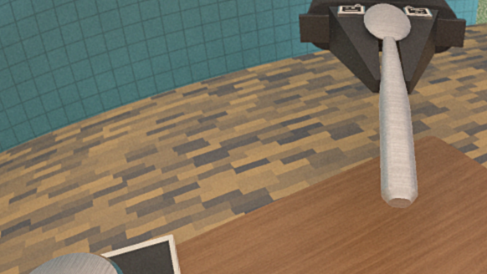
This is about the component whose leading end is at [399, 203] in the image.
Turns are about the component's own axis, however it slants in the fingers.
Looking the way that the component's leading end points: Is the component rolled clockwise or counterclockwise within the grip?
counterclockwise
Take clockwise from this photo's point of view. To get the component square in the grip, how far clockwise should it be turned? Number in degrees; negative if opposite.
-5
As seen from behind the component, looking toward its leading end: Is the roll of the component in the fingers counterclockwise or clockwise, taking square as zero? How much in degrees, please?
5 degrees counterclockwise
